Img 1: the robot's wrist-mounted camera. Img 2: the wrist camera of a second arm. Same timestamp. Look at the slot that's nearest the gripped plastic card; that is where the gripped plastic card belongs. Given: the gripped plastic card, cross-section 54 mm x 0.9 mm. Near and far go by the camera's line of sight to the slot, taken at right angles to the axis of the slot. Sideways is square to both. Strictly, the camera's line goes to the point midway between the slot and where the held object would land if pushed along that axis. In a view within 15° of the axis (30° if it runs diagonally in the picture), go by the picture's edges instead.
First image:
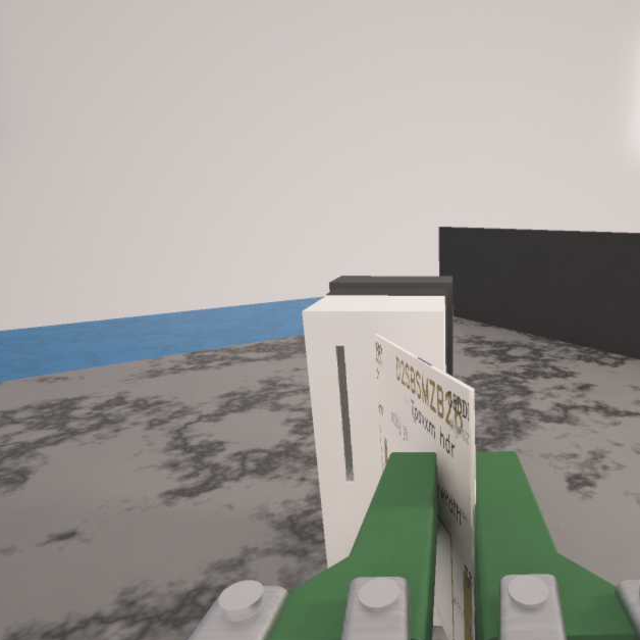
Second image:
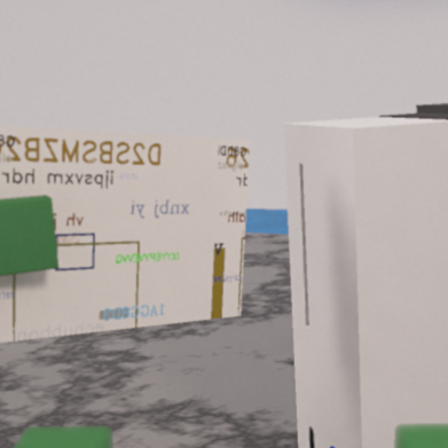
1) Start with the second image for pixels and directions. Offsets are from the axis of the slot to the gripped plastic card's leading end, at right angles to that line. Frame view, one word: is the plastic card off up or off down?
up
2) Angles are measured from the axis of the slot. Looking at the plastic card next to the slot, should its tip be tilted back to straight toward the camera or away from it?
Its tip should be tilted back toward the camera.
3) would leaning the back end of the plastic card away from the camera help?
yes
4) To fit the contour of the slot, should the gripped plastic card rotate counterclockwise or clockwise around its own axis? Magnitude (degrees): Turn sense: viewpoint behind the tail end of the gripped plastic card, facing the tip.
0 degrees
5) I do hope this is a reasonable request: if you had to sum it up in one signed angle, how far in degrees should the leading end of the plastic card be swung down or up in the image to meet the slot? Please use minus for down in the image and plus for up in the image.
+3°
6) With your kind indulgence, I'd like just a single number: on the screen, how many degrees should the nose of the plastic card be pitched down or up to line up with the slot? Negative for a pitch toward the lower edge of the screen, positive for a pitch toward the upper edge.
+3°
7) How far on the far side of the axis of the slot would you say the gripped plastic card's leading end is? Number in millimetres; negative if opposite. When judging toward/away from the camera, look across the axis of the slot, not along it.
-20
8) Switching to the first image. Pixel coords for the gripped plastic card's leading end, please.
(380, 417)
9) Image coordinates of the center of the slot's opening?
(345, 417)
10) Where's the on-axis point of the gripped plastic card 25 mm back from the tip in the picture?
(396, 440)
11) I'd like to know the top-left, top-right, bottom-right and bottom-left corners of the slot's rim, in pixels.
(335, 346), (343, 346), (353, 481), (346, 481)
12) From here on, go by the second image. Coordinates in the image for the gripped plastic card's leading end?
(244, 228)
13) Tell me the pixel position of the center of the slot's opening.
(303, 246)
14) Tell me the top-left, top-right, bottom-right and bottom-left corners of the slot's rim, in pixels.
(298, 163), (302, 163), (309, 327), (305, 325)
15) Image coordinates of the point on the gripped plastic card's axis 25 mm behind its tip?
(177, 230)
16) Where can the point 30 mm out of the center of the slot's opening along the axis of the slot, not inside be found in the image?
(220, 257)
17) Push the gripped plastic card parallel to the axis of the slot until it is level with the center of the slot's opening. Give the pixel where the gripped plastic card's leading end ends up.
(326, 219)
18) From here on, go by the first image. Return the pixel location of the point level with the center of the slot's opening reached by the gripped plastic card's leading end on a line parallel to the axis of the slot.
(390, 388)
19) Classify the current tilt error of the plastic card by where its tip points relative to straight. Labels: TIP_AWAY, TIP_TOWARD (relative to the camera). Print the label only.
TIP_AWAY
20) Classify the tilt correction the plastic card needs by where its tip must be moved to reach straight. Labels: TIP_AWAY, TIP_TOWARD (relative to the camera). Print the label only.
TIP_TOWARD
